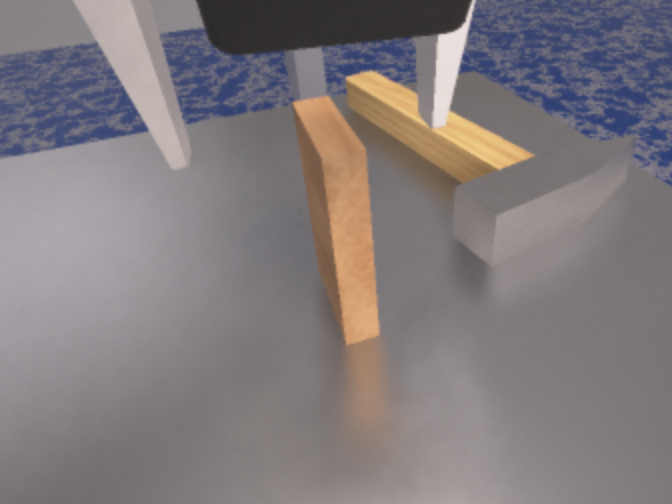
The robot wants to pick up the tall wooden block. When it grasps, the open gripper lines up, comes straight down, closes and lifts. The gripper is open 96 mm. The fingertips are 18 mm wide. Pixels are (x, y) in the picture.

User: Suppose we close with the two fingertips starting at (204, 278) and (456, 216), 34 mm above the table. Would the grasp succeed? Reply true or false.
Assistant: true
